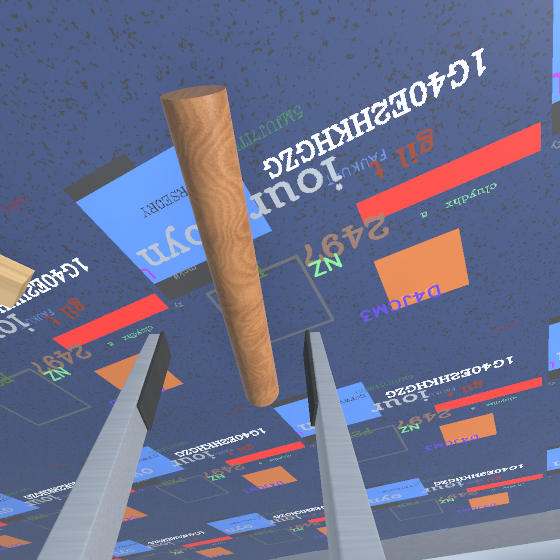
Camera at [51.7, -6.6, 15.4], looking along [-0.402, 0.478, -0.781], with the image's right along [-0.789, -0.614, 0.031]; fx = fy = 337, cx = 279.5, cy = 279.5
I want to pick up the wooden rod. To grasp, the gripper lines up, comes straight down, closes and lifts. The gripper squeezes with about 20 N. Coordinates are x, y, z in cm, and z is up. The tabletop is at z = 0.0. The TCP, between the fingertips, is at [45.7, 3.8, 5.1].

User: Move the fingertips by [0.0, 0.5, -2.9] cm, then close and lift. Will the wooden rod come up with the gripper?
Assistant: No

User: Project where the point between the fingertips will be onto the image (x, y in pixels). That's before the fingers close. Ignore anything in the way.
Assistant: [235, 305]

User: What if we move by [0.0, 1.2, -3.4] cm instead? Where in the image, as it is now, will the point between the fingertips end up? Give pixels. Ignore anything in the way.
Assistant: [228, 307]

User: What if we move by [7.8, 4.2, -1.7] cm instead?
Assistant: [46, 299]
